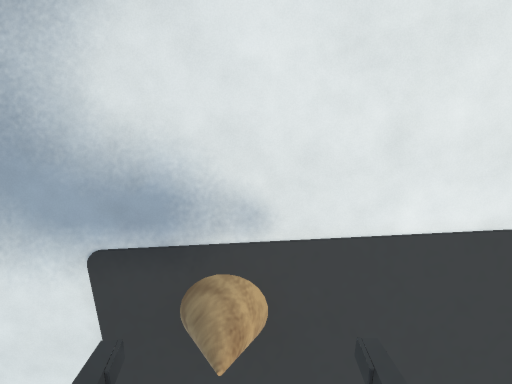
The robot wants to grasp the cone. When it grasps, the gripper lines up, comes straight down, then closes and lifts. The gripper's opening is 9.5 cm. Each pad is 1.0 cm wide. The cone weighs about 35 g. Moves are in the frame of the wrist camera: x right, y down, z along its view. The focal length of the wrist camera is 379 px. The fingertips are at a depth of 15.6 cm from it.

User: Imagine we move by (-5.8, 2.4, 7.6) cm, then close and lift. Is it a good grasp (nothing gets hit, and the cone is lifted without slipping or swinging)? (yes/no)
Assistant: no

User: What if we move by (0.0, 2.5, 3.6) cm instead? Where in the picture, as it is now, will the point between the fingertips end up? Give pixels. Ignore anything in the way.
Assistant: (243, 366)

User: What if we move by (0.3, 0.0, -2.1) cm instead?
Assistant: (246, 370)

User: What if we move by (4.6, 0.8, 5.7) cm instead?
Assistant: (326, 319)
